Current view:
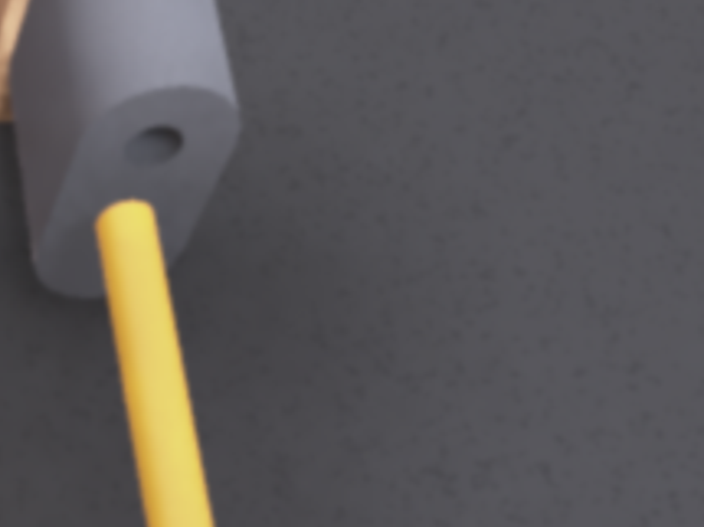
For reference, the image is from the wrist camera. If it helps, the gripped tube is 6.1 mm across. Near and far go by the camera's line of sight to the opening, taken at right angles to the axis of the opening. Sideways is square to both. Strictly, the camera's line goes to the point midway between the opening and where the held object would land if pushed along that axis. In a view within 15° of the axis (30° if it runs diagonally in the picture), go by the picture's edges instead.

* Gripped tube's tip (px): (124, 220)
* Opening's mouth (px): (153, 147)
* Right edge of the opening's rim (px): (183, 138)
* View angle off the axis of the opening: 49°
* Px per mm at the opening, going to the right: 9.5
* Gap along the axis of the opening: 9.0 mm
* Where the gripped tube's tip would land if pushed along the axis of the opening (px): (114, 159)
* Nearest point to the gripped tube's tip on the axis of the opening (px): (164, 208)
